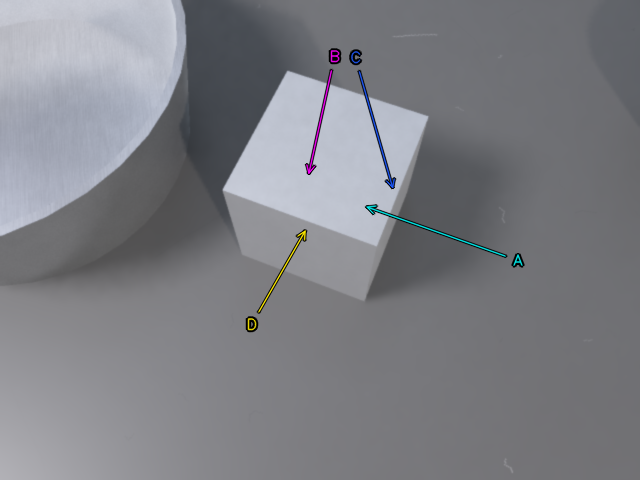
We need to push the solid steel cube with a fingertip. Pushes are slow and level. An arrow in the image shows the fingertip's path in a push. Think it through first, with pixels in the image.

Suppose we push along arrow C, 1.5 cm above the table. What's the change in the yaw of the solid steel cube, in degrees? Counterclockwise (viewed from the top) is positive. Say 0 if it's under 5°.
Center of mass: [327, 191]
Path: [359, 71] to [392, 187]
Looking along the push, its line passes 2.8 cm left of the center of mass.
Pushing on the left turns it clockwise.
Answer: -28
